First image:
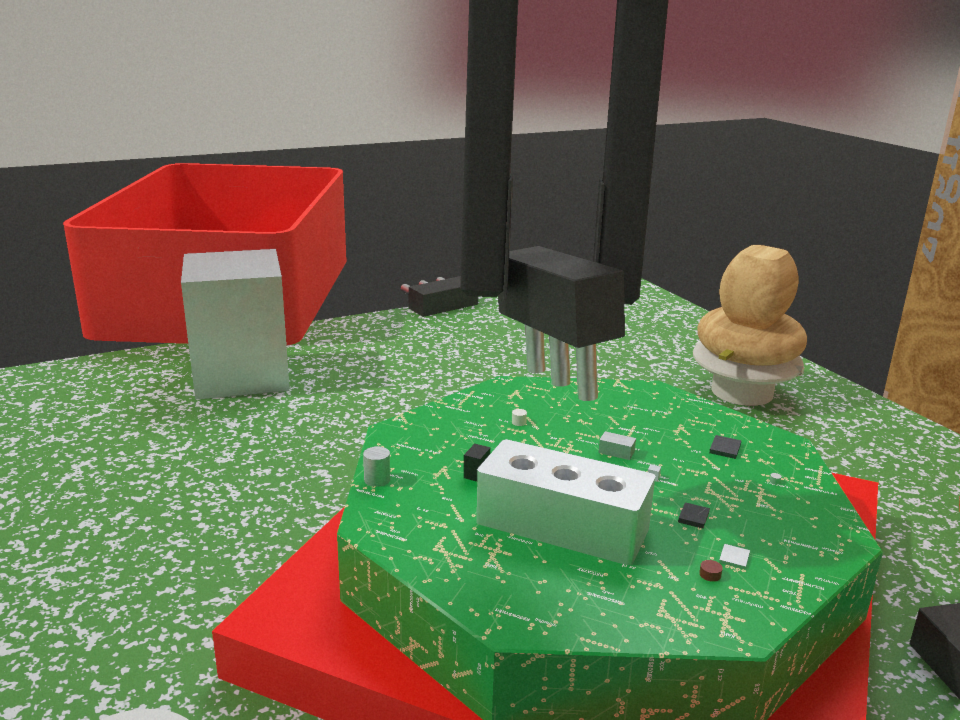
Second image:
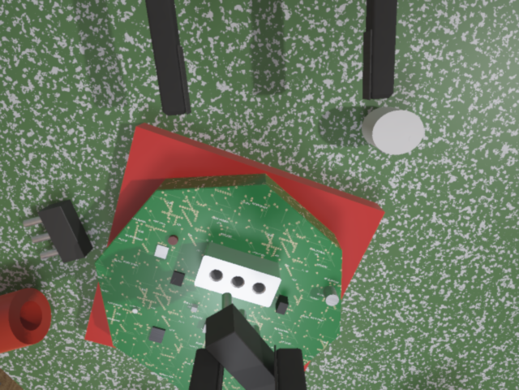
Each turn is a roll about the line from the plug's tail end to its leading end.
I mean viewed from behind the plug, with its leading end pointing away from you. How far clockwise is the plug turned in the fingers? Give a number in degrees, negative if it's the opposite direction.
-31.2
